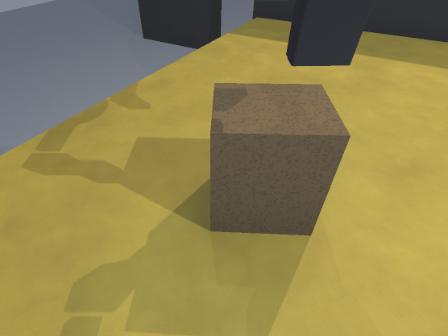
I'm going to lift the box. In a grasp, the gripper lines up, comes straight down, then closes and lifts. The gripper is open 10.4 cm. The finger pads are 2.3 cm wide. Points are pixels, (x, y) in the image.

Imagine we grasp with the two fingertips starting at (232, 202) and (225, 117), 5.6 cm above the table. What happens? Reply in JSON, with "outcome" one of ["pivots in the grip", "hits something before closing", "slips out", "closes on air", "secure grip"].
{"outcome": "secure grip"}
